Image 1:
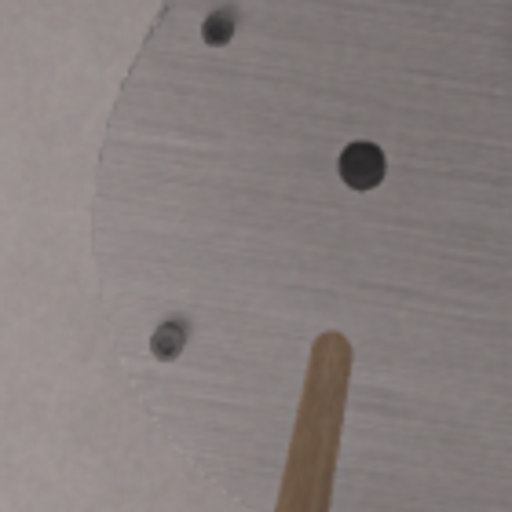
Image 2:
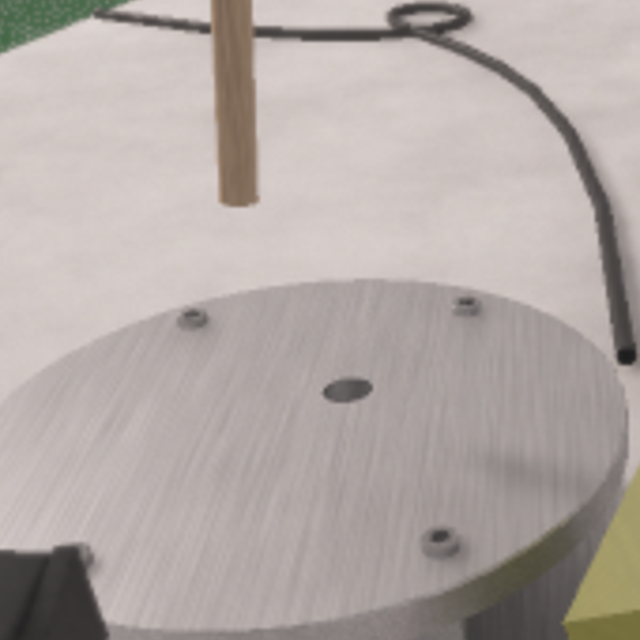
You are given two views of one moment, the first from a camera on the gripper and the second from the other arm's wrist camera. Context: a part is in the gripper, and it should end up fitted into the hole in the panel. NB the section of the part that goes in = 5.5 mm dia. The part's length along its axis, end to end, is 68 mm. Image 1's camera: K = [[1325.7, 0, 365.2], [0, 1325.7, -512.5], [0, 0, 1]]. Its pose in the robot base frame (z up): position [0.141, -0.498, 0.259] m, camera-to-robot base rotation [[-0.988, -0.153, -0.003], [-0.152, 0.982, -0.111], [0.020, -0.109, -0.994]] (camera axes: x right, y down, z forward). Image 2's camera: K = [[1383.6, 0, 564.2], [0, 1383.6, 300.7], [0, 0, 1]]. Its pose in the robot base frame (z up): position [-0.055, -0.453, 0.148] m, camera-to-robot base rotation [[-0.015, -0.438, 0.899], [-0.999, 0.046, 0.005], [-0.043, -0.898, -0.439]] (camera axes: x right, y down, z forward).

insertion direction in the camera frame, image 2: [0.04, 0.90, 0.44]
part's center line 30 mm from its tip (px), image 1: [309, 473]

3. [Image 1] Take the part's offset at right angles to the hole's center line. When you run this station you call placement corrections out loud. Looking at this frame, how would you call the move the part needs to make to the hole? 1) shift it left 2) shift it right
2
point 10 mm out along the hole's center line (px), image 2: [340, 330]

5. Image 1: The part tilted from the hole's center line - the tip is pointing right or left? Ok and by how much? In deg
right, 4°

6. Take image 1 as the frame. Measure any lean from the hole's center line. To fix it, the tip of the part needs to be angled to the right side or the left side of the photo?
It needs to be angled to the left side.
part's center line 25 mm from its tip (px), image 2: [232, 24]

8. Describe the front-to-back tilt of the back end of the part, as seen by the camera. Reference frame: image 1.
Leaning toward the camera

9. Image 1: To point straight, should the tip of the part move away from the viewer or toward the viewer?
toward
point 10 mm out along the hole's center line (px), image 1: [363, 193]
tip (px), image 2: [239, 201]
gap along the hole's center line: 30 mm
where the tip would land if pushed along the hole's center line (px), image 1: [332, 247]

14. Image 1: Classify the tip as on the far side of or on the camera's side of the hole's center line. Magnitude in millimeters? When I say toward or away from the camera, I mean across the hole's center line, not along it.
far side, 12 mm
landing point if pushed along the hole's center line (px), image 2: [268, 385]
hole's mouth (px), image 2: [347, 390]
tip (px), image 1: [331, 354]
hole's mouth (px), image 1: [362, 165]
